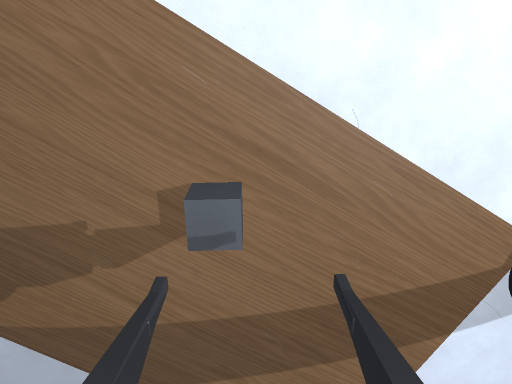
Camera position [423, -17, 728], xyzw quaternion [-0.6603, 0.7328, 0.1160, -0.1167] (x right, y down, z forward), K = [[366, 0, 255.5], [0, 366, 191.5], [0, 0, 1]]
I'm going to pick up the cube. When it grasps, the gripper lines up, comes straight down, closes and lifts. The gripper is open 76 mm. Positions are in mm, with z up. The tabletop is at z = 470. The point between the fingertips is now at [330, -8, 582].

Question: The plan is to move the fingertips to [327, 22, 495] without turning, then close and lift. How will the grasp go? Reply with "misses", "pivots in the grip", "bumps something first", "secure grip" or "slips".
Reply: secure grip

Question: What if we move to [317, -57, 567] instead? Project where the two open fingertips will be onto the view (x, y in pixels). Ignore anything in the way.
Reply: [274, 279] and [423, 277]

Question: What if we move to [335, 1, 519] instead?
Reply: [173, 219] and [295, 218]
